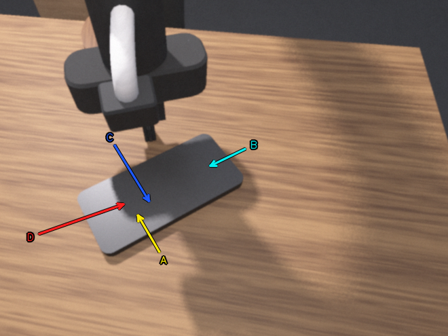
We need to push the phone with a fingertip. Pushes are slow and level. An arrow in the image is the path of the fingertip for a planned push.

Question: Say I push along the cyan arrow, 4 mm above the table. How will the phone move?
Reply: It slides along with almost no turn.

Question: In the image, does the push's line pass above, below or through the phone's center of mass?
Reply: Through it

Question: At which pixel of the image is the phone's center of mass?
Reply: (161, 189)

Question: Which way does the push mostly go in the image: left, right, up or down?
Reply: left
